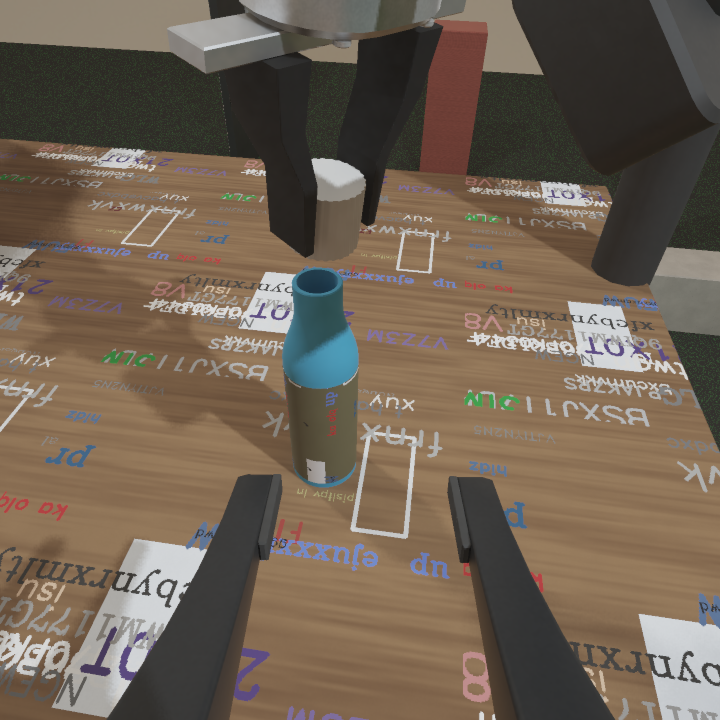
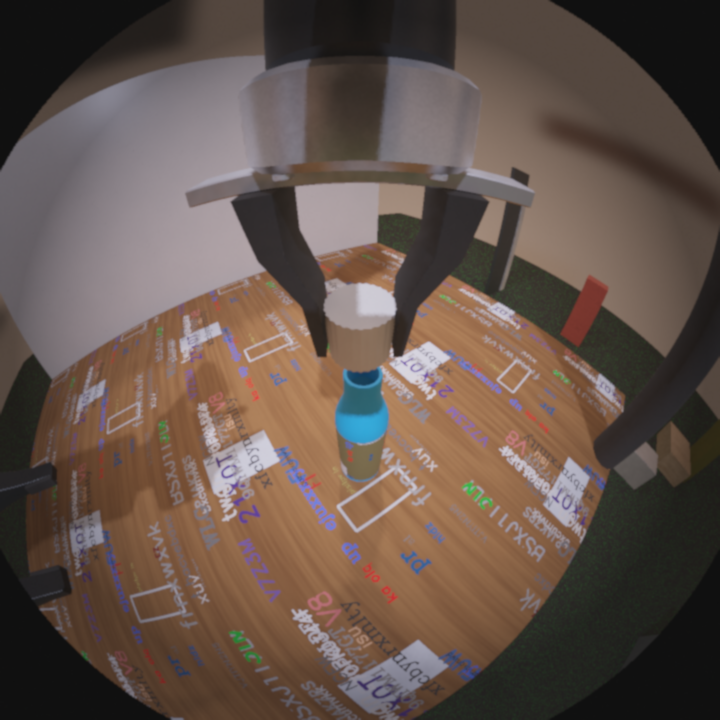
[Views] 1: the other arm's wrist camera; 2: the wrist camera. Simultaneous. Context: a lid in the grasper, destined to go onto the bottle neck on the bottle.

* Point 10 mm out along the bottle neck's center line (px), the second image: [363, 360]
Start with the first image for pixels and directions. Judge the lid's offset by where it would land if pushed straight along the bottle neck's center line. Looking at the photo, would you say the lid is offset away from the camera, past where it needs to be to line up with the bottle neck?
No
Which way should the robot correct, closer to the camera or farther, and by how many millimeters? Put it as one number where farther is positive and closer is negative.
+6.0 mm
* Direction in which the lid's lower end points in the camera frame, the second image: [0.00, 0.61, 0.79]
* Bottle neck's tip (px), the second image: [363, 373]
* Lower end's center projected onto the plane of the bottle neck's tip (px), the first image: [323, 288]
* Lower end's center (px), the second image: [359, 347]
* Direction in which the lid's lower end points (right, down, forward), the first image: [-0.11, 0.65, 0.75]
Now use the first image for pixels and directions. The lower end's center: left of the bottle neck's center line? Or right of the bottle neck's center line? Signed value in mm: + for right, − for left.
2.6
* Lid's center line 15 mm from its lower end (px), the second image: [359, 324]
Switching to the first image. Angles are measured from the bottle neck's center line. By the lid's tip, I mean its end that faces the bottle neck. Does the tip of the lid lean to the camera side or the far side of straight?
It leans to the far side, by 7°.
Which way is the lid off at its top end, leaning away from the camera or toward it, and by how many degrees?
Toward the camera, 7°
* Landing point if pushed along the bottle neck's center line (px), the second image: [359, 381]
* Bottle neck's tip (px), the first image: [317, 281]
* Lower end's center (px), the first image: [322, 238]
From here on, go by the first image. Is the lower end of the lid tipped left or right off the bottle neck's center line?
Left
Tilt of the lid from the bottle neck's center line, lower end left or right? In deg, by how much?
5° left
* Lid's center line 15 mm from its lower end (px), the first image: [324, 205]
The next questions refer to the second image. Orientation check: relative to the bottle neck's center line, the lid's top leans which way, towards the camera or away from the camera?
Towards
